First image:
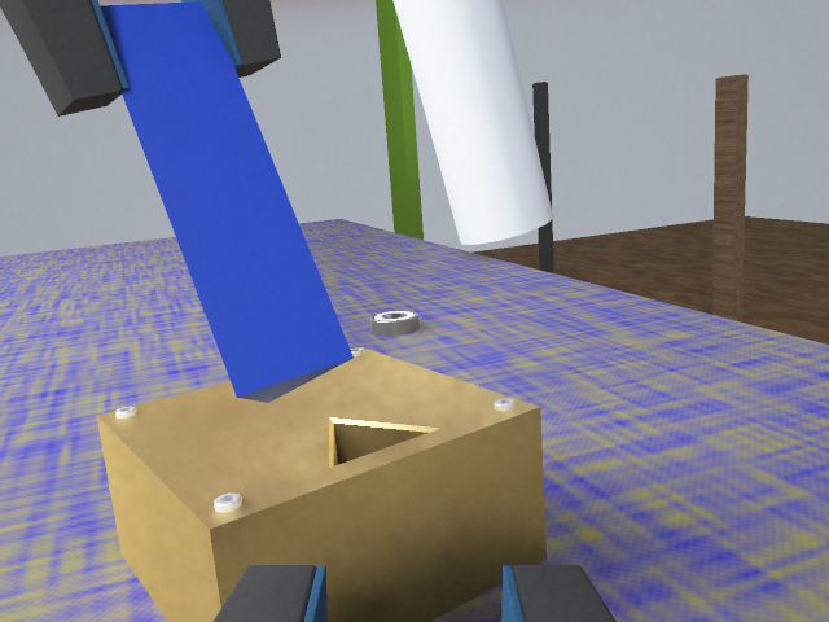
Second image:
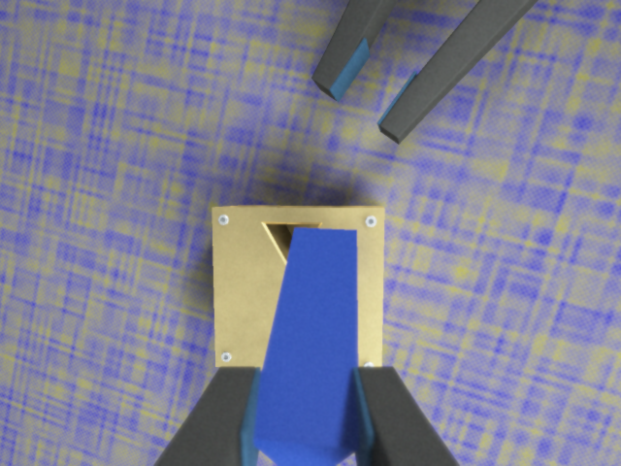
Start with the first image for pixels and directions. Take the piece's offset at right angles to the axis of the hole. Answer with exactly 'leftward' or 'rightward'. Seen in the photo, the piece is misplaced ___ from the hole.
leftward
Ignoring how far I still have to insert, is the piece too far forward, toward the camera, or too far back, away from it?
It's too far forward.
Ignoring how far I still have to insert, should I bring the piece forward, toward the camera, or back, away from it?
I should bring it back.
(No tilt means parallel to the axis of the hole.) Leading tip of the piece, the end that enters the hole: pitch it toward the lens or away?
Away
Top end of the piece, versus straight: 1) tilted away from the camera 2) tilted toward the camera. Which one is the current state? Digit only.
1
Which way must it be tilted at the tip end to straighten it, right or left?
left
